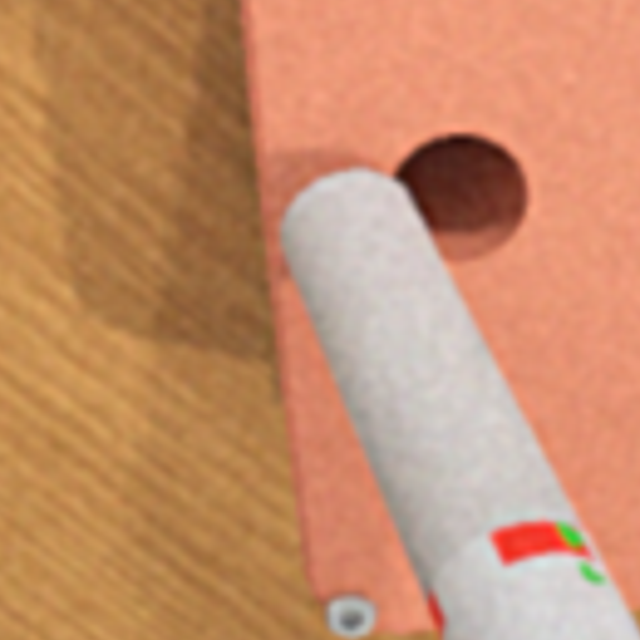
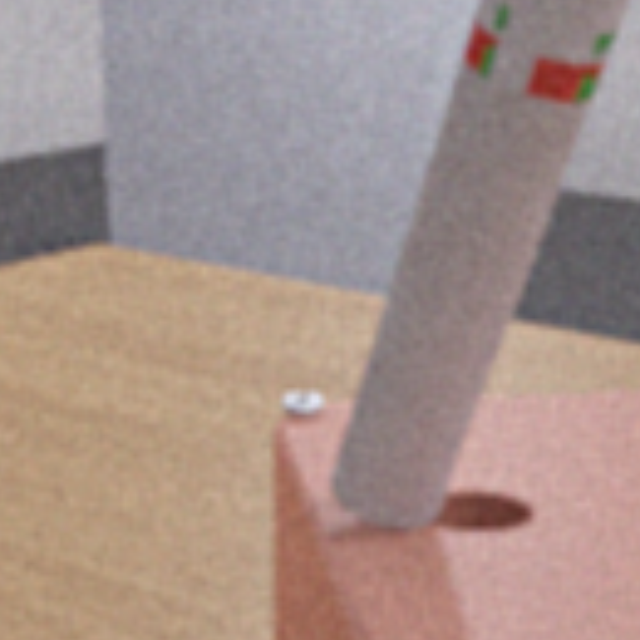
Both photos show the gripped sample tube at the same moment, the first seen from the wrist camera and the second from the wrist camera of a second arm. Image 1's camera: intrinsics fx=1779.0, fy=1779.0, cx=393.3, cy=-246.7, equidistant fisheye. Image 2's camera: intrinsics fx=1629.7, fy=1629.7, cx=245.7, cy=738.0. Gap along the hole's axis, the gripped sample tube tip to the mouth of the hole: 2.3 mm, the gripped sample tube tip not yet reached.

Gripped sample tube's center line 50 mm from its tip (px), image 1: (484, 523)
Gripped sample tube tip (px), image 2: (382, 501)
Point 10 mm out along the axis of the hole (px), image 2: (479, 440)
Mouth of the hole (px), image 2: (474, 510)
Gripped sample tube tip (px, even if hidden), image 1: (345, 222)

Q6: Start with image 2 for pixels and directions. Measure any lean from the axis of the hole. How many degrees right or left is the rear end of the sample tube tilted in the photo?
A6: 15° right.

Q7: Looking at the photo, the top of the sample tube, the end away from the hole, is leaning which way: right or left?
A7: right
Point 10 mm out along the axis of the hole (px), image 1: (465, 234)
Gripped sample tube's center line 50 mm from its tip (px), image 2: (505, 142)

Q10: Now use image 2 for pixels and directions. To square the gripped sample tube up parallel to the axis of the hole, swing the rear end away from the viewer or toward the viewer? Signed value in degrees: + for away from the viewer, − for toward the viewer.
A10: 10

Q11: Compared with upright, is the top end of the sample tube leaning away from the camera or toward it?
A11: toward
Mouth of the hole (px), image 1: (458, 198)
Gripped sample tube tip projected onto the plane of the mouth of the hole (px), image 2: (381, 517)
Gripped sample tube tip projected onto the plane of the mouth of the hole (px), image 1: (344, 214)

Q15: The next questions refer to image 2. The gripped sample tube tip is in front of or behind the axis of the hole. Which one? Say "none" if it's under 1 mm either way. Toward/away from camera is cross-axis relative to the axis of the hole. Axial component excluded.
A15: In front

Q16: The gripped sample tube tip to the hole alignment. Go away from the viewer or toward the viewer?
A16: Away

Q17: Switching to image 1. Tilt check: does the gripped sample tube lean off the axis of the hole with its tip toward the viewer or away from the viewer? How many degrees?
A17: Toward, 14°

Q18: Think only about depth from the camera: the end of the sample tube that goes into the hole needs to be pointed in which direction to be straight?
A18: Away from the camera

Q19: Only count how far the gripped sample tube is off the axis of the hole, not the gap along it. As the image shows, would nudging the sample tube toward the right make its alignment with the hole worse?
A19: No
